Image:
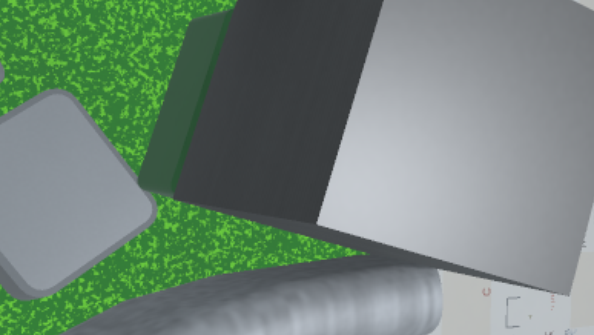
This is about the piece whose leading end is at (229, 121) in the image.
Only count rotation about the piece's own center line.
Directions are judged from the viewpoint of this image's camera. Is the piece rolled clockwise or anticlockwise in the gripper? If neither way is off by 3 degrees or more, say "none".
clockwise
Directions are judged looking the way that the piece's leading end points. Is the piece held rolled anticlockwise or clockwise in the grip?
clockwise
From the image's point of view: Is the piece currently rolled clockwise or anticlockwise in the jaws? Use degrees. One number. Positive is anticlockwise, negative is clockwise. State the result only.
-18.9
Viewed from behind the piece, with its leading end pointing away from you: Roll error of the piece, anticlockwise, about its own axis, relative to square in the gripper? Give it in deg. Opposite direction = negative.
-18.9
